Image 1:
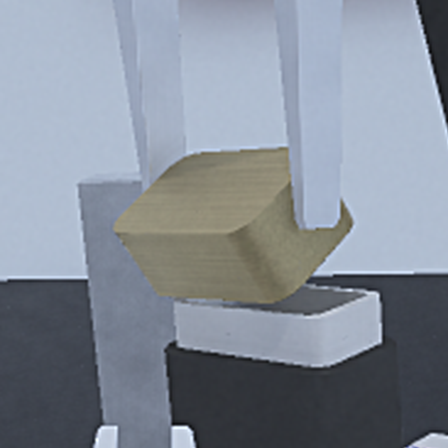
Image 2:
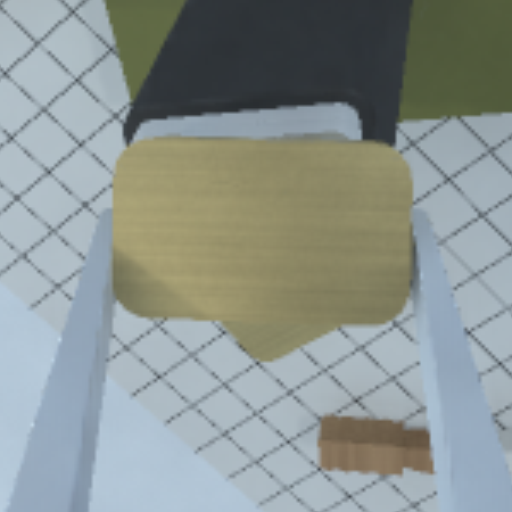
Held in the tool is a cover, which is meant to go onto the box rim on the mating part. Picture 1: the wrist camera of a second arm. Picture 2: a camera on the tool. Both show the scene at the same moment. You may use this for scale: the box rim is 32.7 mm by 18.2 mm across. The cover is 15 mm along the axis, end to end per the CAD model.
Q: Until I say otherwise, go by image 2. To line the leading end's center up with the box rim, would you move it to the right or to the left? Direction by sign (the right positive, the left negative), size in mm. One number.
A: -4.0
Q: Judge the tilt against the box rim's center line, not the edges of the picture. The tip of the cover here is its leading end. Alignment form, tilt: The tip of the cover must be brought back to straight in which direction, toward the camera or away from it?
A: The tip must be brought back 29° toward the camera.
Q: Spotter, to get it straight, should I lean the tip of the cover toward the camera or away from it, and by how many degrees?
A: Toward the camera, 29°
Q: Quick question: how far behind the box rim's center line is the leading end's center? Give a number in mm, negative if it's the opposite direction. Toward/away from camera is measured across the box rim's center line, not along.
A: -1.7
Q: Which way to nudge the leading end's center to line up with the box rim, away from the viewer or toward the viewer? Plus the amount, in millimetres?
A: away, 1.7 mm
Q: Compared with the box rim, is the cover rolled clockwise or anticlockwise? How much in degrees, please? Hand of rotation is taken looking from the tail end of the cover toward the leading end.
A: clockwise, 9°
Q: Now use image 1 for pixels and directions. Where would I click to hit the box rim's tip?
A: (274,297)
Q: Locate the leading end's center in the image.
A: (251,257)
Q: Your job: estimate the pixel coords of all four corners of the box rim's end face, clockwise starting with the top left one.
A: (166,301), (233,277), (386,292), (320,319)
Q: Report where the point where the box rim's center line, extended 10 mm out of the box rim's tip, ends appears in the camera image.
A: (269,239)
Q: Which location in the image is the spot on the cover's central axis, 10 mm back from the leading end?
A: (222,212)
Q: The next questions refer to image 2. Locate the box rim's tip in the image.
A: (245,196)
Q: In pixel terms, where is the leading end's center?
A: (268,220)
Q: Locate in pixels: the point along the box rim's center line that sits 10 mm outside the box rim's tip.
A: (232,237)
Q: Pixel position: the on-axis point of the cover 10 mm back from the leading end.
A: (263,227)
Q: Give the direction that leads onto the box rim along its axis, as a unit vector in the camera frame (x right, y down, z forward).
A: [0.15, -0.48, 0.86]
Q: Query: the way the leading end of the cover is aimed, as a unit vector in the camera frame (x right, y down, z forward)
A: [0.07, 0.00, 1.00]
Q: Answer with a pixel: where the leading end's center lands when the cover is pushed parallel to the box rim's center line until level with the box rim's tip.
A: (275,194)
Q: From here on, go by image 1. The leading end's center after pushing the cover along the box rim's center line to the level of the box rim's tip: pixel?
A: (254,294)
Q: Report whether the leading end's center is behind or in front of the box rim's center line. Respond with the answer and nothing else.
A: behind
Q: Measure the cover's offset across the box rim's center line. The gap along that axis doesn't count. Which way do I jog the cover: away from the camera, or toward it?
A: toward
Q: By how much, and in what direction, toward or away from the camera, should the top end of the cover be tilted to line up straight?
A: 17° away from the camera
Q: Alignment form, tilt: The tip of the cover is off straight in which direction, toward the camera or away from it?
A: The tip is off straight by 17° away from the camera.
